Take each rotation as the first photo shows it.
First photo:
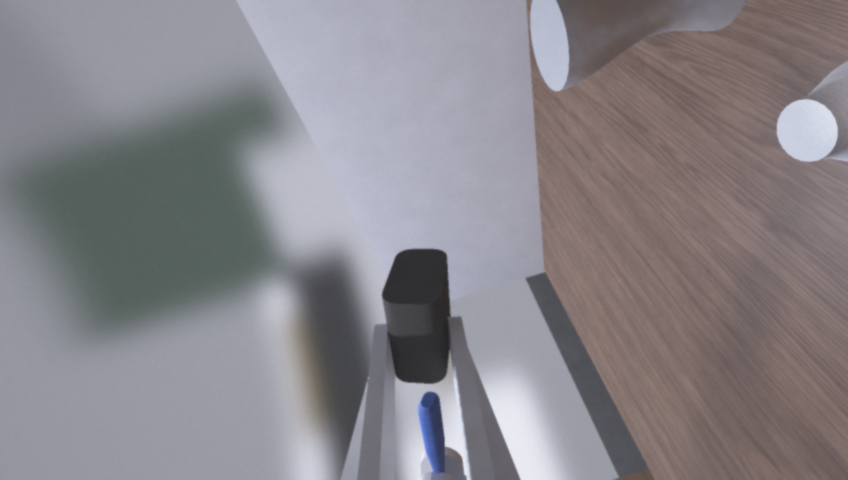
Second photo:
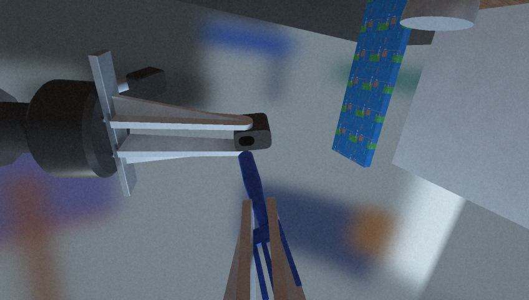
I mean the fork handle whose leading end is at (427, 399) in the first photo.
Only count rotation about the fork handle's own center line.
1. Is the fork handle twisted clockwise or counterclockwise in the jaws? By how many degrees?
Clockwise, 14°
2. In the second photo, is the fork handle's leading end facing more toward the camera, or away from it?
Away
